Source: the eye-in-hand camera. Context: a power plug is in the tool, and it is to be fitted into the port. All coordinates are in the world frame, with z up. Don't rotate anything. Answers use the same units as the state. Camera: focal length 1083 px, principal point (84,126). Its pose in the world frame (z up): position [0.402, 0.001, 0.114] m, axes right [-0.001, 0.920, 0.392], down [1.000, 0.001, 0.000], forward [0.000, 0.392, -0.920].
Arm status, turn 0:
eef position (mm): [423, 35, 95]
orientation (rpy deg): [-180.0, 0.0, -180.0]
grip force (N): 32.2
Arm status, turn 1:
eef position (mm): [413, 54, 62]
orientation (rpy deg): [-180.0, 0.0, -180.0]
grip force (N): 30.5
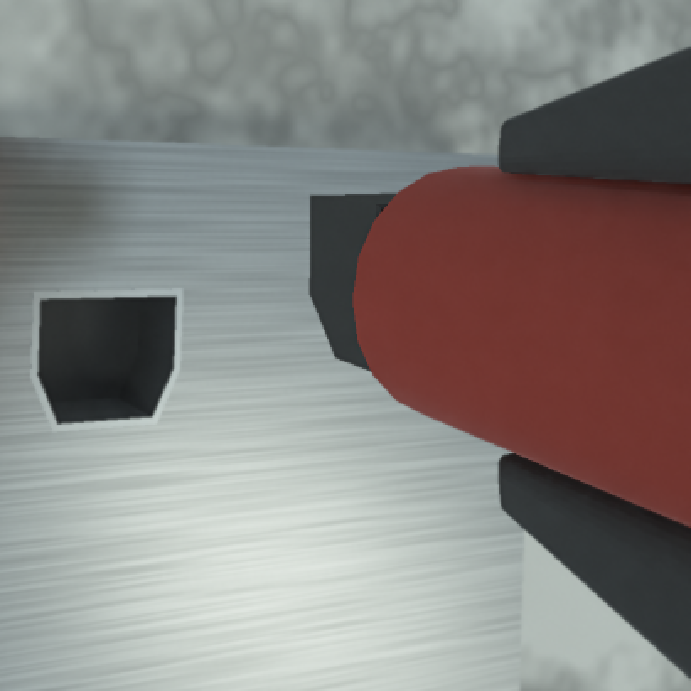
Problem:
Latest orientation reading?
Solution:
[-180.0, 0.0, -180.0]
